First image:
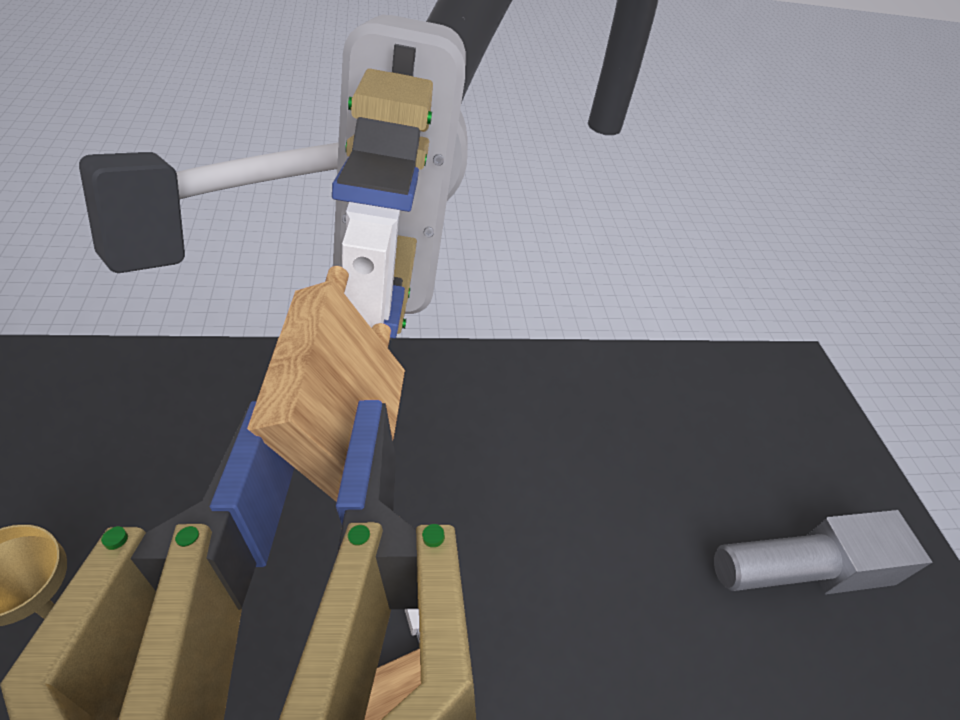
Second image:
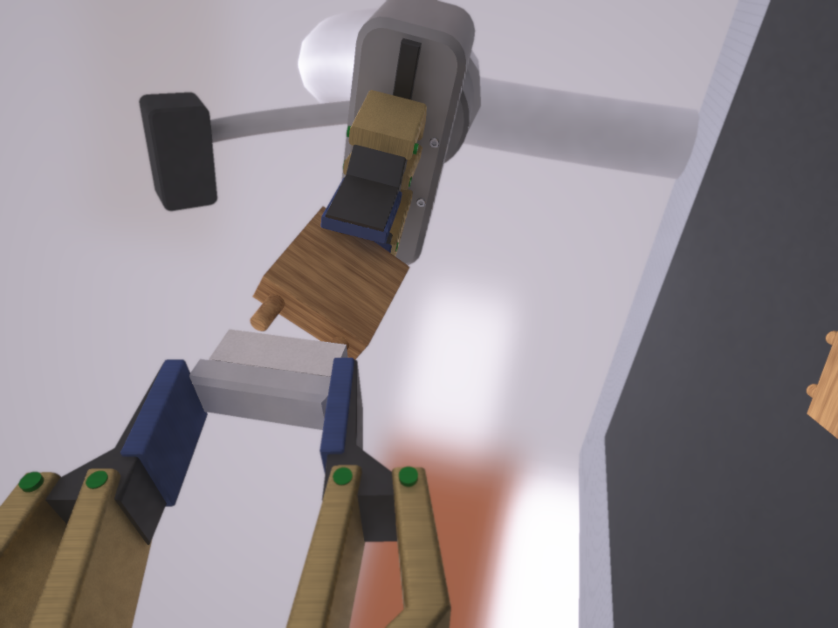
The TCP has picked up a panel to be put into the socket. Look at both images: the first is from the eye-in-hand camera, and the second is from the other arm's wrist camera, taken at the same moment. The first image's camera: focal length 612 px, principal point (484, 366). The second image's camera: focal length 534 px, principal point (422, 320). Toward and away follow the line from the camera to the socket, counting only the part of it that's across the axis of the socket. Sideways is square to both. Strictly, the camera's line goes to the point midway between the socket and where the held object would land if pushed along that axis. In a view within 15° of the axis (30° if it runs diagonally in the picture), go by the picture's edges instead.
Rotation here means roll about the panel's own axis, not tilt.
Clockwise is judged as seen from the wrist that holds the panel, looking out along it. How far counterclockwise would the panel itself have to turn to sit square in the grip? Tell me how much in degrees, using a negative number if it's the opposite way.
-21
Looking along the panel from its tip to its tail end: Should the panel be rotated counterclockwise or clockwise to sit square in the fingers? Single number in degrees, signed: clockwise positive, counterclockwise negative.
-21
